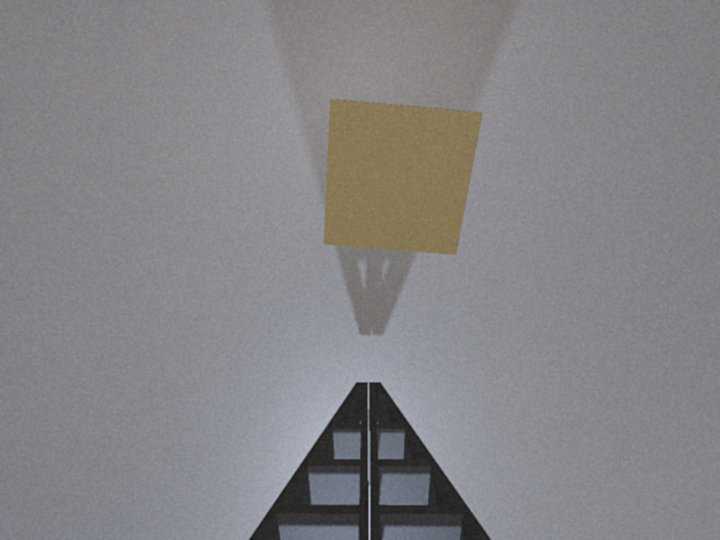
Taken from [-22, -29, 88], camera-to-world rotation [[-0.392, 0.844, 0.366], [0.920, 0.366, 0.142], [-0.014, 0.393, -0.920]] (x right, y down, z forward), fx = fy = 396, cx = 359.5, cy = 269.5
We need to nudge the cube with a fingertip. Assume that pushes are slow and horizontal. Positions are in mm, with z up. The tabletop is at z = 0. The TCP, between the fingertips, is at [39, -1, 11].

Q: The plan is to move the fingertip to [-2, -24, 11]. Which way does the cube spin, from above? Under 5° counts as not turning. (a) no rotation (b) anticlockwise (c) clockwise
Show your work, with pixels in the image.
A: The push goes from [368, 399] to [346, 212].
In the image, it goes mostly up.
The center of mass is at [393, 171].
The push's line passes left of the center of mass.
Pushing up, left of the center of mass, turns it clockwise.
Answer: c
